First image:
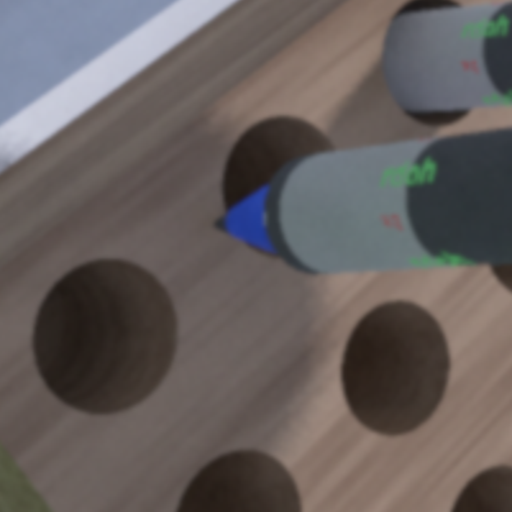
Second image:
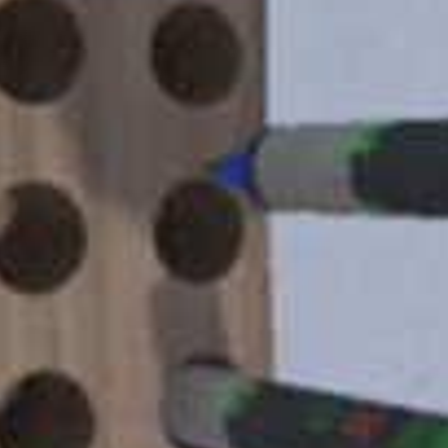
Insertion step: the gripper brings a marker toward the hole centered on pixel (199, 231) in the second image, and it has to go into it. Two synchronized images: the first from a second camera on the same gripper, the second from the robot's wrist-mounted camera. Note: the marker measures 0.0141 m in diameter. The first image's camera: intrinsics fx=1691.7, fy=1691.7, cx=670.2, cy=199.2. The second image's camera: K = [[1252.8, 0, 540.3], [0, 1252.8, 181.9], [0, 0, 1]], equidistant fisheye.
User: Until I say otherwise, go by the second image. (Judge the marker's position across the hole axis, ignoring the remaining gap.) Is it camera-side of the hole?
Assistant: No.
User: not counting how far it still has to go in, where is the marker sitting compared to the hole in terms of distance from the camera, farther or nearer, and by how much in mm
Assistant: farther, 1.9 mm
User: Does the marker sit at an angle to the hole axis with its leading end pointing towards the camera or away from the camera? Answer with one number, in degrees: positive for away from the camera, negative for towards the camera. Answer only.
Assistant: -3
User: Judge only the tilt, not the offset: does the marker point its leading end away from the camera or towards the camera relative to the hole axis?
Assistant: Towards
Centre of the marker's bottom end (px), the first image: (218, 224)
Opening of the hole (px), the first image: (285, 187)
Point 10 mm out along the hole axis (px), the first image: (329, 186)
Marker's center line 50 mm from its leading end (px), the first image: (466, 199)
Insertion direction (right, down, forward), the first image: [-0.72, 0.00, 0.69]
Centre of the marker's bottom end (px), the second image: (208, 168)
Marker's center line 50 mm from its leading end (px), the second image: (392, 168)
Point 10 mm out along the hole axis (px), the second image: (227, 232)
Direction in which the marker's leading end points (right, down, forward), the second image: [-0.74, -0.01, 0.68]
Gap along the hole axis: 0.2 mm
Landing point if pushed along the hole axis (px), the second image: (207, 168)
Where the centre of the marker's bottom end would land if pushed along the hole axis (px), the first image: (217, 224)
